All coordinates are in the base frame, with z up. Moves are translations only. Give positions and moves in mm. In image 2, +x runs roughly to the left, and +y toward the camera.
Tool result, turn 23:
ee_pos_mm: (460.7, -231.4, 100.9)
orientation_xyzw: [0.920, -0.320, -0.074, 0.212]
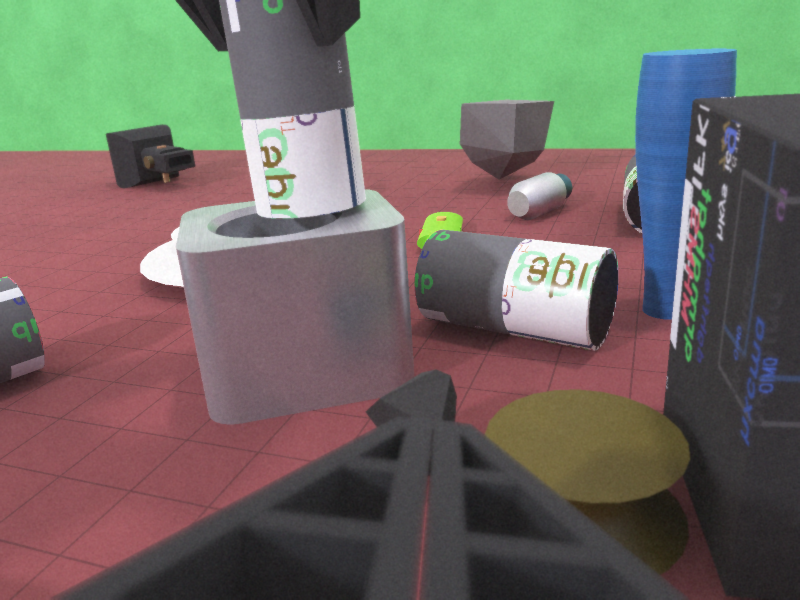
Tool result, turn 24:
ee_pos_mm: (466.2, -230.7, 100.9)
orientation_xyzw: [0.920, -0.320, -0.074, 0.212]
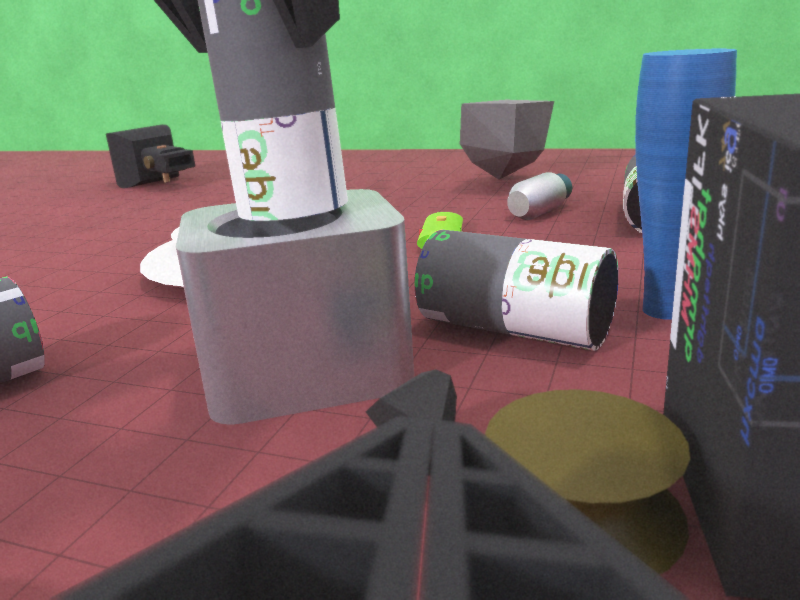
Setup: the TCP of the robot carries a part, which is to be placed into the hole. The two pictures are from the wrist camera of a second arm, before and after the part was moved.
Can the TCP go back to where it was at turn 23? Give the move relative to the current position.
(-5.5, -0.7, 0.0)
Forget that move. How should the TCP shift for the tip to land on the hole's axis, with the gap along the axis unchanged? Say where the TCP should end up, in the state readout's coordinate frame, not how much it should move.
(471.2, -224.9, 100.9)
